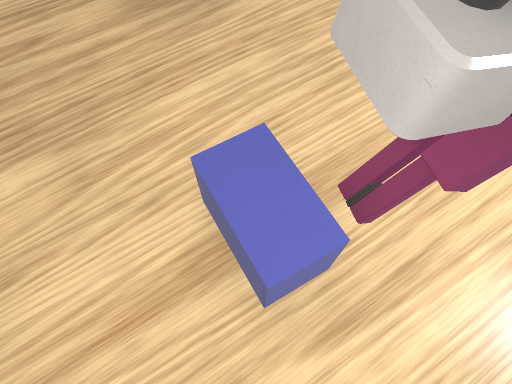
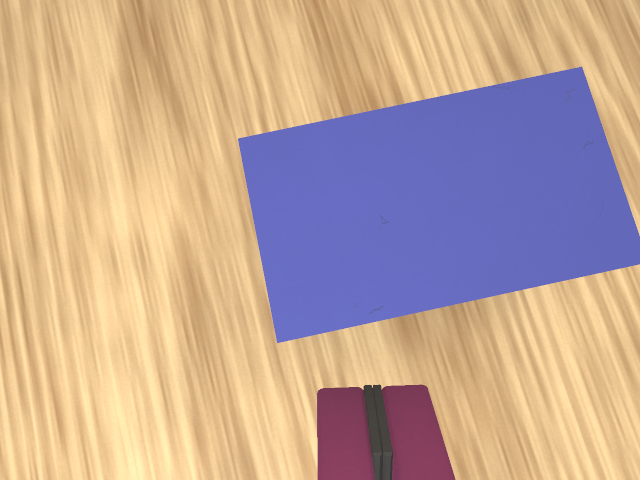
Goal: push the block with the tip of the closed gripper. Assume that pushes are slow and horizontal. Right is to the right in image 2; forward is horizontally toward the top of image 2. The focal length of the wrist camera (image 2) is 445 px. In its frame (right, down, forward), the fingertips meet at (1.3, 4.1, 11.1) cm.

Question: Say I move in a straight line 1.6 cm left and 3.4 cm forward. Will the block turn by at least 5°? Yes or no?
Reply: Yes

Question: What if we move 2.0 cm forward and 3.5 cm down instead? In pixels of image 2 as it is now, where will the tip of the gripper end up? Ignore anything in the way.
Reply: (360, 320)

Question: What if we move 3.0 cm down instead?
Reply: (362, 385)

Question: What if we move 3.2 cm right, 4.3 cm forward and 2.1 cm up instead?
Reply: (524, 215)
